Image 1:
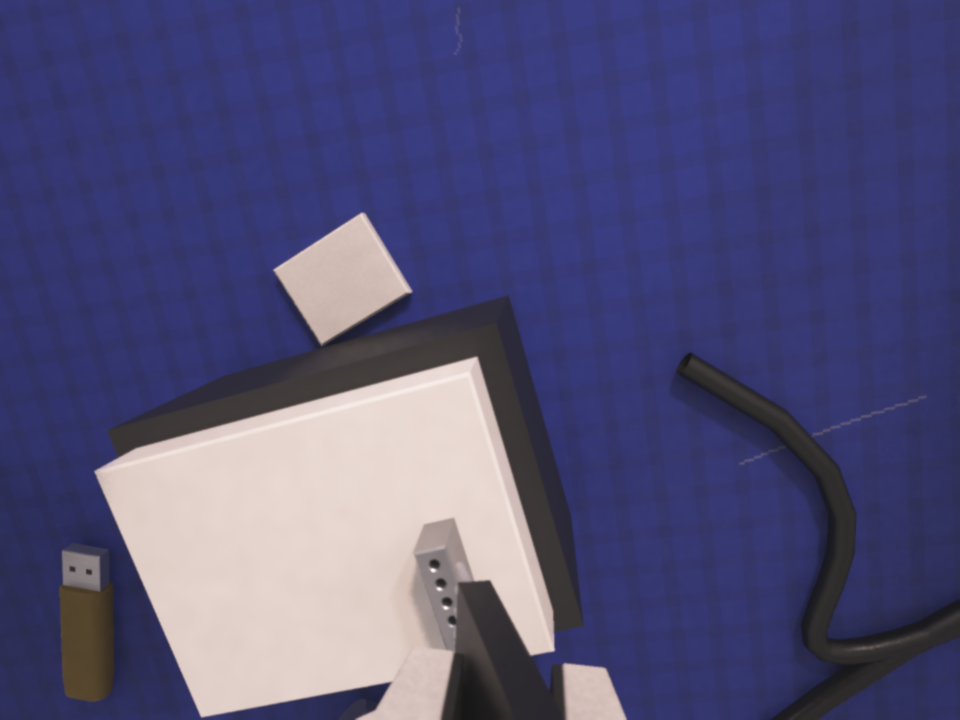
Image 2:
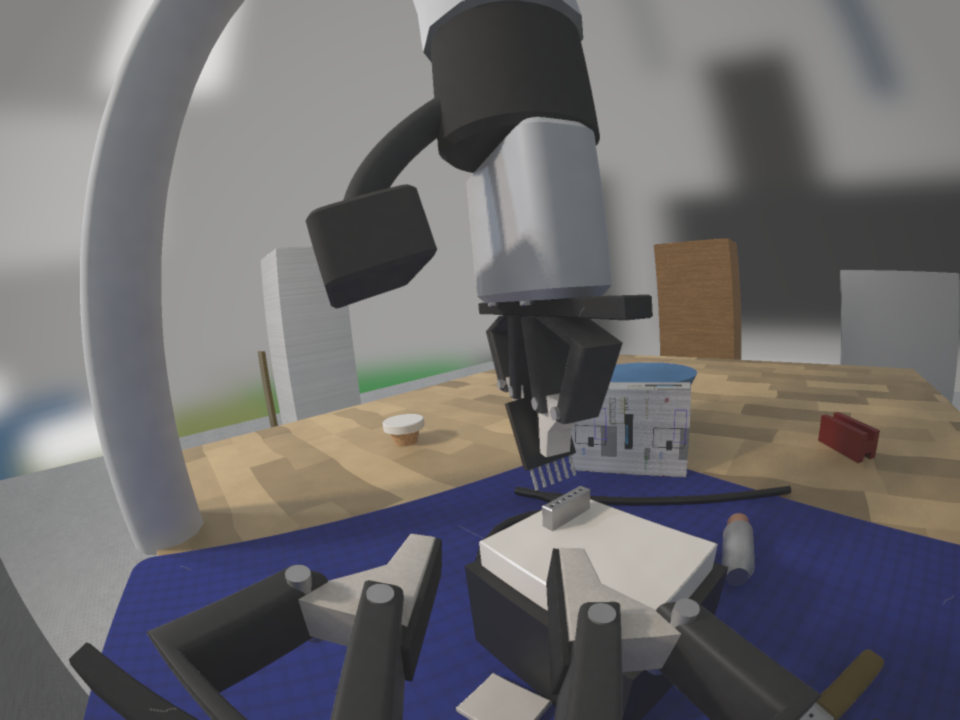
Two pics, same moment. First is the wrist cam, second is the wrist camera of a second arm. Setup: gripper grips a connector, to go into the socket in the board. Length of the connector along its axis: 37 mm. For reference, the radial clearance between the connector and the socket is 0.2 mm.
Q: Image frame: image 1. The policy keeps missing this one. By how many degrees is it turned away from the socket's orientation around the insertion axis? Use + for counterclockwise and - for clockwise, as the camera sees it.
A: -19°
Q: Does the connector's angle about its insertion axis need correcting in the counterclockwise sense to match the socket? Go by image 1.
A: Yes.
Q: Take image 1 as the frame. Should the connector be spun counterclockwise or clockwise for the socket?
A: Counterclockwise
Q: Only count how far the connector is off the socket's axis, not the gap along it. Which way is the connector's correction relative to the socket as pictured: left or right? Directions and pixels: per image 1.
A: Left
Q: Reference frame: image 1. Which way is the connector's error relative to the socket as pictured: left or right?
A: Right
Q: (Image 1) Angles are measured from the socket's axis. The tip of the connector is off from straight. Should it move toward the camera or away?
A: toward
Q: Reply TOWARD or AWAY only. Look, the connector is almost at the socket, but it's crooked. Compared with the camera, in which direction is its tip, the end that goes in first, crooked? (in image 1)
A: AWAY
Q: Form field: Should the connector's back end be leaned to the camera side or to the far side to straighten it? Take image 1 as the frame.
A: The back end should be leaned 9° to the far side.
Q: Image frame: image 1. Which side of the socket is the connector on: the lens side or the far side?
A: the lens side
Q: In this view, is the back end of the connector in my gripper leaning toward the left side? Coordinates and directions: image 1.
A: No
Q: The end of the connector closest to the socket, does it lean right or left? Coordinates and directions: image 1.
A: It leans left.
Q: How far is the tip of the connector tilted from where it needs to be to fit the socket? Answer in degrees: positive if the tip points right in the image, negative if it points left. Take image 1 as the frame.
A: -18°
